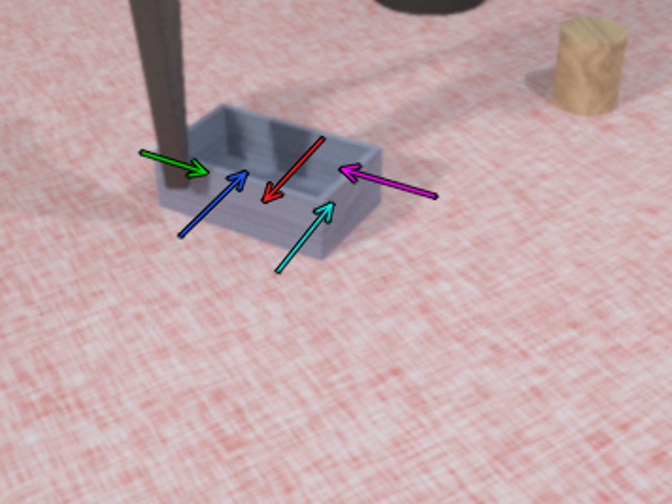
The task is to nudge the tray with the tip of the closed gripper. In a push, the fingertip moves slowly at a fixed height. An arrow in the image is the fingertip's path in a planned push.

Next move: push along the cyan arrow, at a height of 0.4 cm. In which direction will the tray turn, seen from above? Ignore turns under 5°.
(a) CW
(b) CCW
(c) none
b
